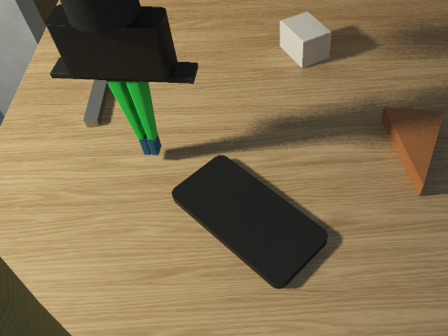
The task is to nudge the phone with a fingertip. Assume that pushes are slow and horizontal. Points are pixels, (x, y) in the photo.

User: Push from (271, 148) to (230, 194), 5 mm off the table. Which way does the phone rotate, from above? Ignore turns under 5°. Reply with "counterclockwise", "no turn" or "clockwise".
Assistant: counterclockwise
